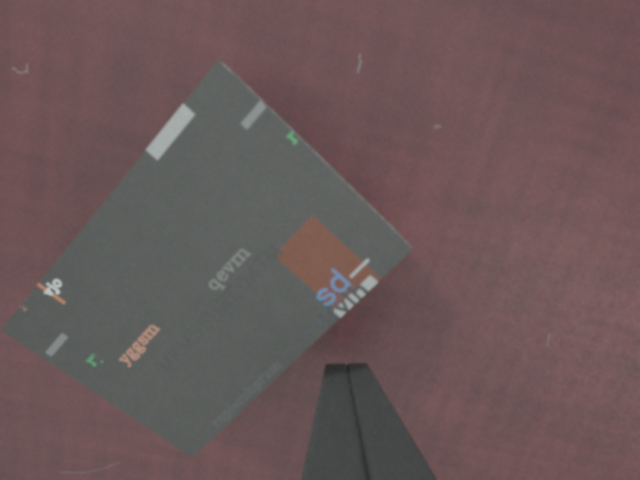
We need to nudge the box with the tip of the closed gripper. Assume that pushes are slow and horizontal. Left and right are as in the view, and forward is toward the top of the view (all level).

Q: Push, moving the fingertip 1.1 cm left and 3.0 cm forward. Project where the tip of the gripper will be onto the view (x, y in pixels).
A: (308, 275)

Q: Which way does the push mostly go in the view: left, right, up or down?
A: up

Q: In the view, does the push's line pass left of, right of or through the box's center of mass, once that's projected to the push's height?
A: Right of it

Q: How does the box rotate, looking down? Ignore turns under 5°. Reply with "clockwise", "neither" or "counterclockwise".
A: counterclockwise
